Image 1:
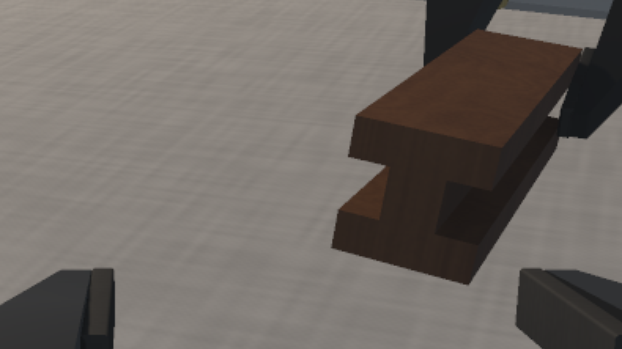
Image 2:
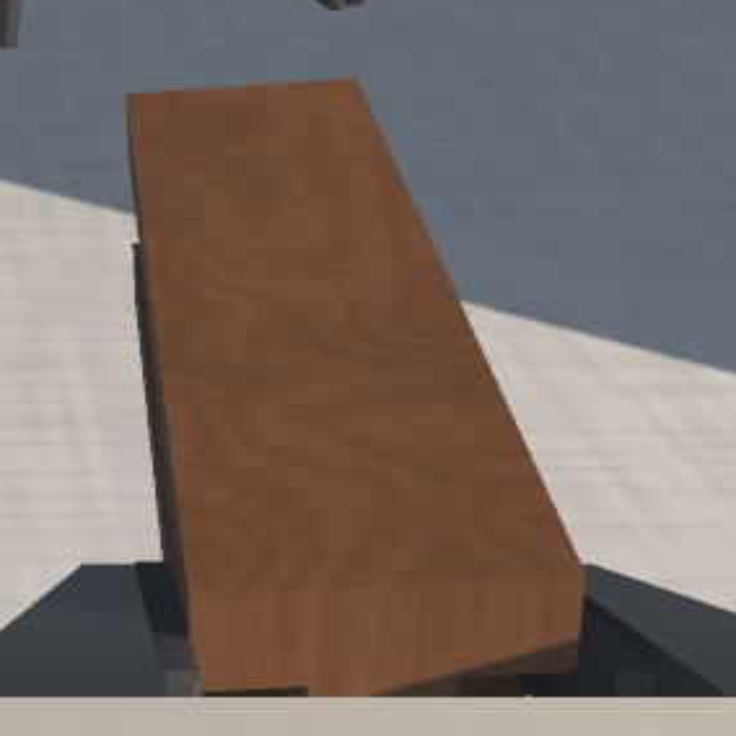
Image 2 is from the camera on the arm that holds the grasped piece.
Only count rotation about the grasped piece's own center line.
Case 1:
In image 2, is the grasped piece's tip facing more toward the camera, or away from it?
away
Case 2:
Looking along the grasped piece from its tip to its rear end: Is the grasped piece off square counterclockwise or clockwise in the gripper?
clockwise
